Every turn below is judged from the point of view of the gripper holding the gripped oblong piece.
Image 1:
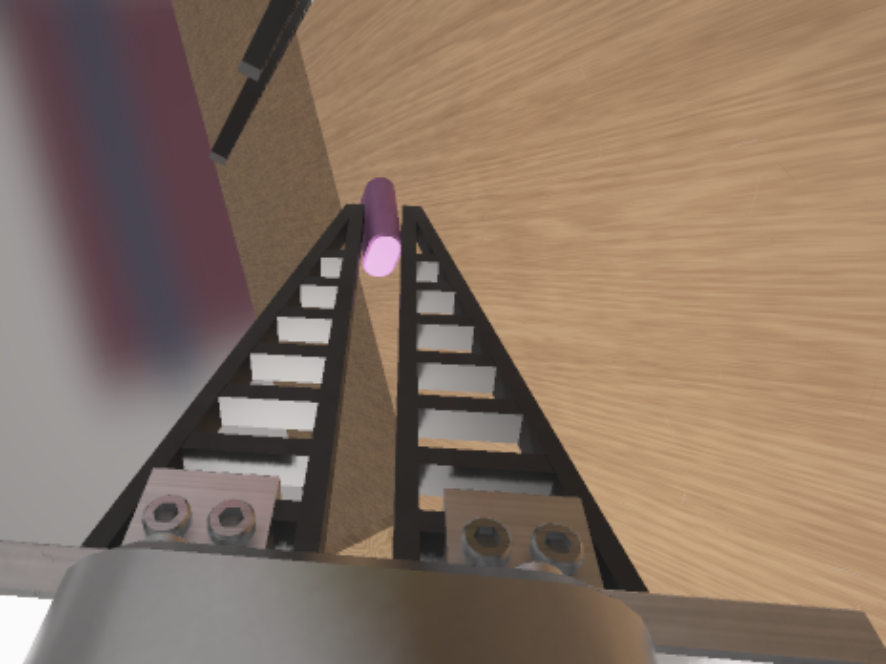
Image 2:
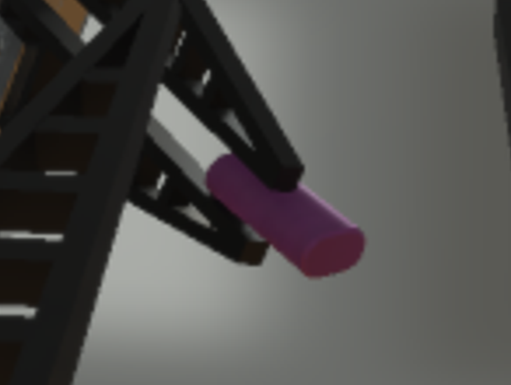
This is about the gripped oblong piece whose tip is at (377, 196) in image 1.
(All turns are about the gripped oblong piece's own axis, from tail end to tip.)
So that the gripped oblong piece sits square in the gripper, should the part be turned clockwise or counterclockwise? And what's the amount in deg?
Counterclockwise, 18 deg

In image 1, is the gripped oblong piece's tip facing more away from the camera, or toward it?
Away

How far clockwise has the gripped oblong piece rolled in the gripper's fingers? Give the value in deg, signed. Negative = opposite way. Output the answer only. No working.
18
